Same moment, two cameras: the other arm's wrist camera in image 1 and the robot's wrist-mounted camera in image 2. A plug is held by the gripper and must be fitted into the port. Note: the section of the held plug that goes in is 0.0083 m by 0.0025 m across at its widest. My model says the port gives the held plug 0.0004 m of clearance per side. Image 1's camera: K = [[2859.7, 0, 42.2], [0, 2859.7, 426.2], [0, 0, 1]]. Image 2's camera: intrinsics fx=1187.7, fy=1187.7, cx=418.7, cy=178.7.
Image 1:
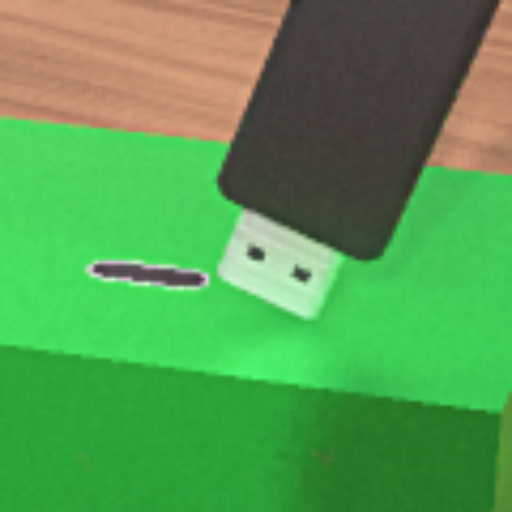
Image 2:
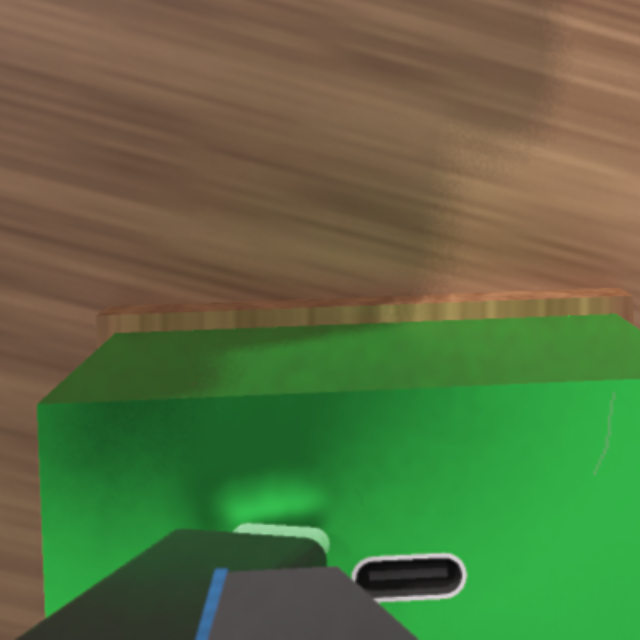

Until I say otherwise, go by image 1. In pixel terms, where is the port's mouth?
(148, 274)

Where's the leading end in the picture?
(266, 294)

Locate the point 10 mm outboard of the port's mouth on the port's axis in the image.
(151, 152)

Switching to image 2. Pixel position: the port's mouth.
(409, 577)

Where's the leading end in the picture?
(282, 539)

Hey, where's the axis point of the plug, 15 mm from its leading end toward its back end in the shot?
(200, 610)

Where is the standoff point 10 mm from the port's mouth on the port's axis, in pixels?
(416, 627)

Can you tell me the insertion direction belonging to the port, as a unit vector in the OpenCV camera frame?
[-0.07, -0.04, 1.00]

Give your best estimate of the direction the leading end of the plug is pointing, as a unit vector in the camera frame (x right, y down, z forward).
[0.27, -0.04, 0.96]

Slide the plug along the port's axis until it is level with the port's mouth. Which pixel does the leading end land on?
(283, 533)

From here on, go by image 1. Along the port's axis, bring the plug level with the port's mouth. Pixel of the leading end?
(265, 312)

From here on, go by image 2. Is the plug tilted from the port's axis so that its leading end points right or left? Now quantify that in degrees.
Right, 20°

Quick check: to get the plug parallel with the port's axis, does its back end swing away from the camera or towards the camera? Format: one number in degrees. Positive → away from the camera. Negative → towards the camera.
0

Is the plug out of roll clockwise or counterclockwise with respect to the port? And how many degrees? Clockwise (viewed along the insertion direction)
0°

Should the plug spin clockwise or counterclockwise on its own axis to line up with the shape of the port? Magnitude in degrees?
0°

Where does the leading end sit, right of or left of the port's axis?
Left

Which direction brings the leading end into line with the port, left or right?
Right

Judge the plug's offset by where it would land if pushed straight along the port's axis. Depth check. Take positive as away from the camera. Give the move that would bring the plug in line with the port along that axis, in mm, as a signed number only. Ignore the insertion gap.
+4.2

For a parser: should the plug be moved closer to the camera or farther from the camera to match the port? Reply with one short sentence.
It should be moved farther from the camera.
